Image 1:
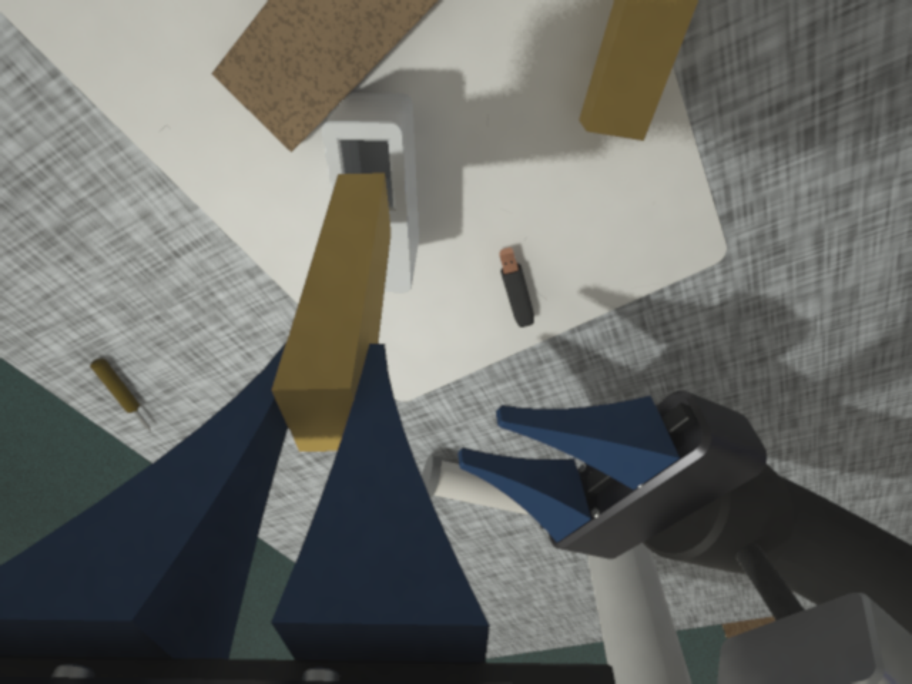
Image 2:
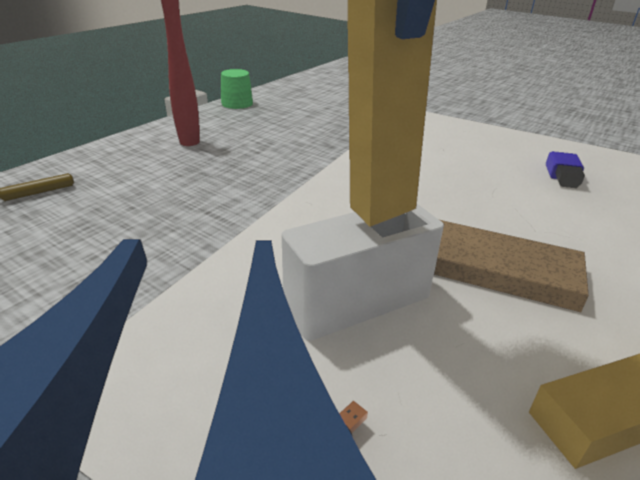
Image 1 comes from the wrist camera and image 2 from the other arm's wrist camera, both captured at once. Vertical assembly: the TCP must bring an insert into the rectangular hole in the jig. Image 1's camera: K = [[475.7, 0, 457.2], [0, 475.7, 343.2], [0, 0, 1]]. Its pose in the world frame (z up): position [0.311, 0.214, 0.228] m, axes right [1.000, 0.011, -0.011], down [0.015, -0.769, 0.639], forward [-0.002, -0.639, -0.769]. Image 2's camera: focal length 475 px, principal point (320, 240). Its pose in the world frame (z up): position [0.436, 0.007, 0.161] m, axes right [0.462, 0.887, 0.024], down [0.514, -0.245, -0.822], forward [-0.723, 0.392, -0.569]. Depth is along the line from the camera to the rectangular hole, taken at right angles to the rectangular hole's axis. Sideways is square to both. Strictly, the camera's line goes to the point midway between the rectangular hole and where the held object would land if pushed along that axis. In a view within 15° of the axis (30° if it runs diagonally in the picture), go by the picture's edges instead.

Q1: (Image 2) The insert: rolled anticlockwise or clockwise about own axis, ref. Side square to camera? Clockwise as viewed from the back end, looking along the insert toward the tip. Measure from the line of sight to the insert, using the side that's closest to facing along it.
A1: Anticlockwise
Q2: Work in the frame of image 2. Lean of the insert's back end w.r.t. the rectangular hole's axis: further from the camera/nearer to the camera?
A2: Nearer
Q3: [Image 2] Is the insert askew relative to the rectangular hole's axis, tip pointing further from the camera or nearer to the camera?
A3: Further
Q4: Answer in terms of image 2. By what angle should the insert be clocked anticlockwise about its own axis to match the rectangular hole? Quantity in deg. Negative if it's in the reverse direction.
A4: -1
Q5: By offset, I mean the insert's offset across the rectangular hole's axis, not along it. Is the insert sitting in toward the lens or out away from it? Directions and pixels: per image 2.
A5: in
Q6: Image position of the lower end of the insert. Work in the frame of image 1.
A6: (366, 204)
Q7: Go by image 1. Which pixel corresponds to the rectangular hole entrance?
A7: (367, 176)
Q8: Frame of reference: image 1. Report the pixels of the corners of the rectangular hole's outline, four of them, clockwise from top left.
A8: (339, 140), (388, 141), (393, 208), (348, 207)
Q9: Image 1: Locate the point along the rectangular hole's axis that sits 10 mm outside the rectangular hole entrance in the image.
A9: (363, 185)
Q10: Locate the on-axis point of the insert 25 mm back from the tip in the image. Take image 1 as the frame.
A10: (359, 239)
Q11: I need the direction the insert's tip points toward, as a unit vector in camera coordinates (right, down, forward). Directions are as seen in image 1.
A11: [-0.03, -0.72, 0.70]
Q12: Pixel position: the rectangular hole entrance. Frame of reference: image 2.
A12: (395, 219)
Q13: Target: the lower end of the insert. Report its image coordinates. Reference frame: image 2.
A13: (382, 208)
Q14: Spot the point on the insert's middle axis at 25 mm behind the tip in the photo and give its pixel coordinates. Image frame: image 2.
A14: (384, 164)
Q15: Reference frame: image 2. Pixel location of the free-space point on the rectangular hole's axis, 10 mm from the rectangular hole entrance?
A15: (397, 203)
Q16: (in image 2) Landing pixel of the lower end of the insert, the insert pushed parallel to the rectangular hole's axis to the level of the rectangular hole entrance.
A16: (381, 223)
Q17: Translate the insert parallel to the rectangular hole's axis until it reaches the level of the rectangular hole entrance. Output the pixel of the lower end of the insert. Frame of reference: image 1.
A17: (369, 196)
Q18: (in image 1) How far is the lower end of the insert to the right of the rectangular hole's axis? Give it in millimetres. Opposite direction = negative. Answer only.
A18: 4
